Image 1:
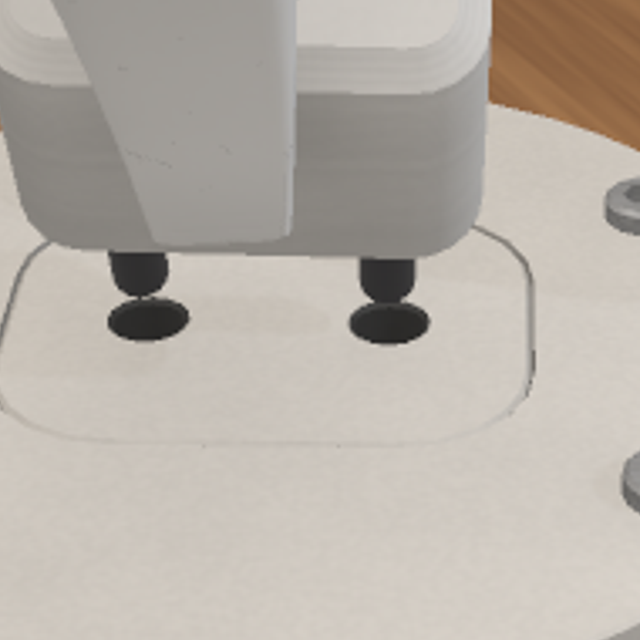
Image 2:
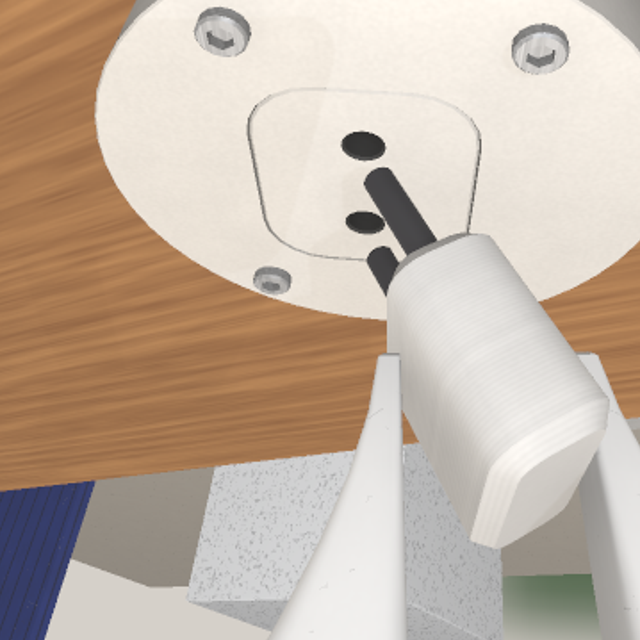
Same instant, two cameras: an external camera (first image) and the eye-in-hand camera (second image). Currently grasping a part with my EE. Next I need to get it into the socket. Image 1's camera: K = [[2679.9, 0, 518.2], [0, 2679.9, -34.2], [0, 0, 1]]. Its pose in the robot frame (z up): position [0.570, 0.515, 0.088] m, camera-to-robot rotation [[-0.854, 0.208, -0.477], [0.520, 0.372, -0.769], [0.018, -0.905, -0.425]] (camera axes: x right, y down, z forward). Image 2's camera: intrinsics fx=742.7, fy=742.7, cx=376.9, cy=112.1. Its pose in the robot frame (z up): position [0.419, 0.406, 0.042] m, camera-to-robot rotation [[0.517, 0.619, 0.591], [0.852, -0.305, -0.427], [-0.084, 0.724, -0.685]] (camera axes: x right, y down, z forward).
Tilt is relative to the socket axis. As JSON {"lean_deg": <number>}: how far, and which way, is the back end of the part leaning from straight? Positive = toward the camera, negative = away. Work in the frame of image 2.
{"lean_deg": 4}
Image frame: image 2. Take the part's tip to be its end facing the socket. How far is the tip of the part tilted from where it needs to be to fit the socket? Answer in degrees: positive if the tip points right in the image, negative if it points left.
-31°
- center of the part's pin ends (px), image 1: (264, 278)
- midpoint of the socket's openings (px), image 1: (268, 320)
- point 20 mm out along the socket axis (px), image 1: (263, 97)
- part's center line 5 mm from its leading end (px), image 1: (261, 247)
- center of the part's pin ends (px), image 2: (376, 217)
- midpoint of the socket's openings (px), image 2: (364, 187)
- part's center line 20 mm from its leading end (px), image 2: (444, 328)
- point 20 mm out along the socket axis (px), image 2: (350, 304)
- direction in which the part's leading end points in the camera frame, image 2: [-0.44, -0.64, 0.63]
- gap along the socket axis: 5.4 mm
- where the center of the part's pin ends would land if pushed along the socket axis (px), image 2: (379, 188)
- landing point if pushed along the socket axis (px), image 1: (266, 337)
